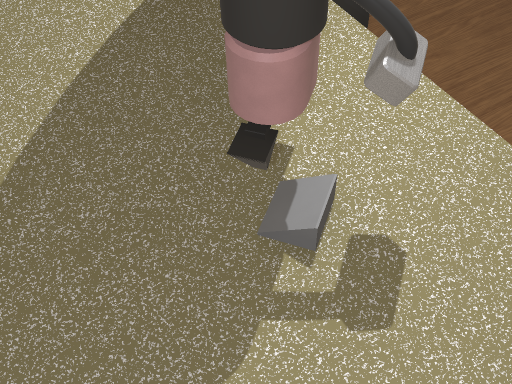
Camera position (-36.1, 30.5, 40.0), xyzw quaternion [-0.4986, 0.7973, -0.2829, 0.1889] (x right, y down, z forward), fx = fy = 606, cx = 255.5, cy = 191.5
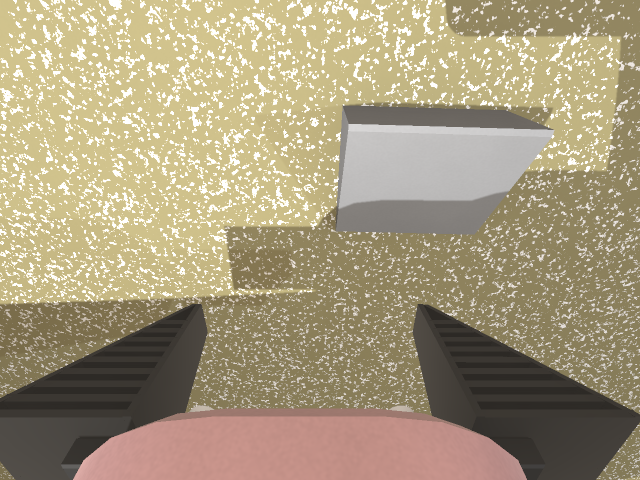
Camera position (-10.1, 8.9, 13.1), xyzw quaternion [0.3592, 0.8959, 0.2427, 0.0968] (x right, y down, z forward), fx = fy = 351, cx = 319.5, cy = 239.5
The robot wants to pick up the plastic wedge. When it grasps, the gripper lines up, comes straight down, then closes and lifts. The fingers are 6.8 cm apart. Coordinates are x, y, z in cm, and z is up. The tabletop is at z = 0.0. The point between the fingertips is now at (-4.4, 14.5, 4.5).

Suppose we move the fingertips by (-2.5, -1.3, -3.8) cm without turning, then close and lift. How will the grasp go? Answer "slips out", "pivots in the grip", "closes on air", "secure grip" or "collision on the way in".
collision on the way in
